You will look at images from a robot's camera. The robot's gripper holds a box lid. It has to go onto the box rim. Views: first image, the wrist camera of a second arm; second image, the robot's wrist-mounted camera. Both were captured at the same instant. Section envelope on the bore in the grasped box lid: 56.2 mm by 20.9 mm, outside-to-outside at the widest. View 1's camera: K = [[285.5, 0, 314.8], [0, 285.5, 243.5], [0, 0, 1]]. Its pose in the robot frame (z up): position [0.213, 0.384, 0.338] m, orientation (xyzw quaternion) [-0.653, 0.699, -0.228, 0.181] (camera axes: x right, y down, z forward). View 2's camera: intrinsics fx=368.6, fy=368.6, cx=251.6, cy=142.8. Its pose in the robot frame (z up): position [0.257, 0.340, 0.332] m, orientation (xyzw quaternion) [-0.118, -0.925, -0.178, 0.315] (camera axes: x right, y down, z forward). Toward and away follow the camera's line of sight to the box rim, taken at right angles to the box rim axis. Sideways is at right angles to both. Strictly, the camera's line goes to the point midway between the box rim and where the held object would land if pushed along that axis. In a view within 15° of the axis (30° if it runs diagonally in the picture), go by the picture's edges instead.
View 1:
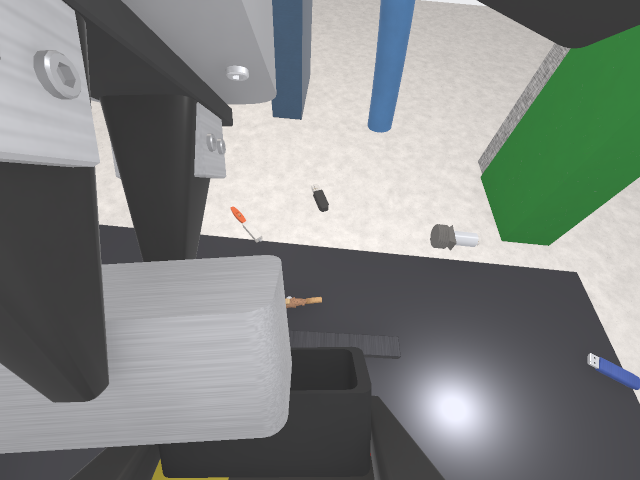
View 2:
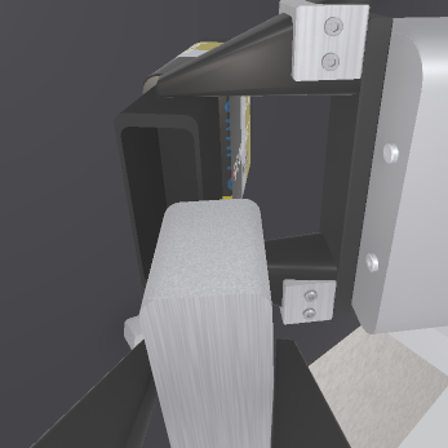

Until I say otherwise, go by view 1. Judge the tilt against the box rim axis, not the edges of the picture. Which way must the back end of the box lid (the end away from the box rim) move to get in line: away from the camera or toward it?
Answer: Away from the camera
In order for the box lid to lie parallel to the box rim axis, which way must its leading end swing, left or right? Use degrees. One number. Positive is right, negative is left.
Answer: -5.0
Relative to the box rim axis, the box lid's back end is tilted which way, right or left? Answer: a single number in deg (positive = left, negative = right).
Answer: 5.0
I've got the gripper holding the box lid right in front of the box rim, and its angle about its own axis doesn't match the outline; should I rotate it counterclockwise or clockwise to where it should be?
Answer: Rotate it 1.7° clockwise.
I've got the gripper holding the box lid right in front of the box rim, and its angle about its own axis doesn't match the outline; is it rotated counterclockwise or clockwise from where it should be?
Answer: It's rotated 1.7° counterclockwise from where it should be.
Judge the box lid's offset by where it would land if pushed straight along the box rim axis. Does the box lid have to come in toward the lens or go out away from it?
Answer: out
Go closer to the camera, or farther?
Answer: Farther.
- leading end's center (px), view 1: (162, 395)
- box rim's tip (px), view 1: (265, 368)
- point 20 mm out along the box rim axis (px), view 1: (261, 299)
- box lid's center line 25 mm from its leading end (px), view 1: (130, 299)
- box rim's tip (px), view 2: (166, 215)
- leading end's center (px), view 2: (220, 288)
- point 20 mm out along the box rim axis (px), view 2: (136, 271)
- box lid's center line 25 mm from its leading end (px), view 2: (217, 383)
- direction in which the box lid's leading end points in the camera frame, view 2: [-0.06, -0.44, 0.90]
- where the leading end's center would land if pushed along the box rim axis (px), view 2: (222, 280)
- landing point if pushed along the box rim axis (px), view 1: (163, 407)
